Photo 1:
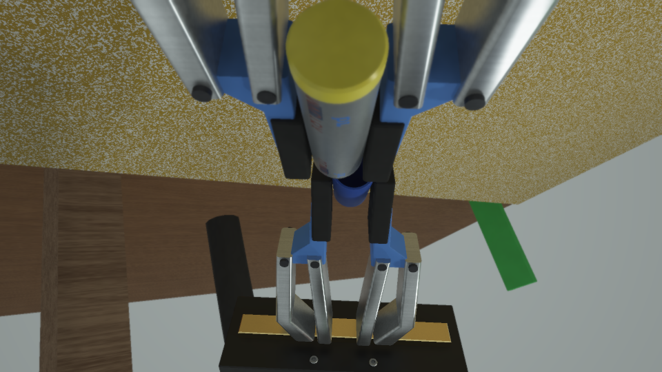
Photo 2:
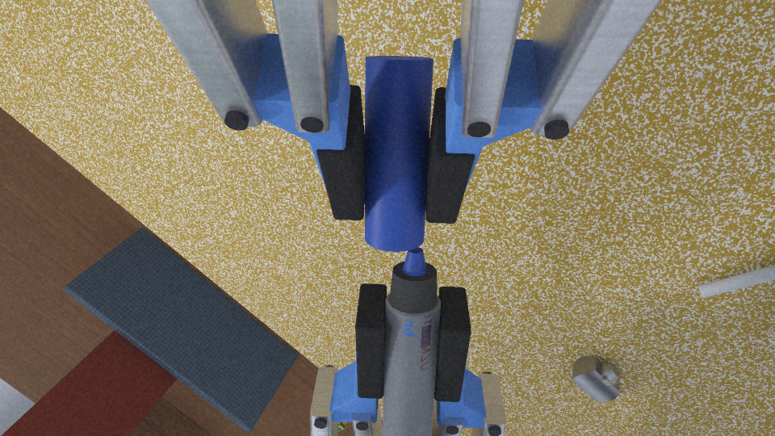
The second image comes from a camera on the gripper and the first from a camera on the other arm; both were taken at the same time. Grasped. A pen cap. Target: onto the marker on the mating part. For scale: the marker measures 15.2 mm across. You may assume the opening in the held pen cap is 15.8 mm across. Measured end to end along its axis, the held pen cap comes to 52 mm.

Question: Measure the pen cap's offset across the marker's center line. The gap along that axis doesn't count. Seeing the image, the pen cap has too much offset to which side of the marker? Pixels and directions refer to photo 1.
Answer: The right

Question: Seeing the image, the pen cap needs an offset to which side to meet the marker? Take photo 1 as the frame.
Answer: The left
